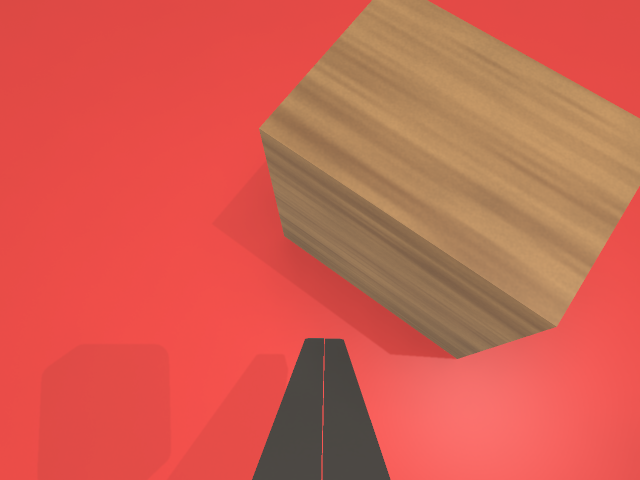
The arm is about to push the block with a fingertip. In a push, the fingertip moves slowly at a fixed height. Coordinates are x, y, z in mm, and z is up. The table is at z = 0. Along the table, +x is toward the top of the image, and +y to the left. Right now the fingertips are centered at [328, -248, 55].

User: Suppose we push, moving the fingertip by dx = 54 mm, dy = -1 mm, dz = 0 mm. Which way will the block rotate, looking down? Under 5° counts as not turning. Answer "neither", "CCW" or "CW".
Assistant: CW

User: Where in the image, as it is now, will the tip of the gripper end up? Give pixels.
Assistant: [327, 159]

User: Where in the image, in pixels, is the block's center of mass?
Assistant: [428, 198]
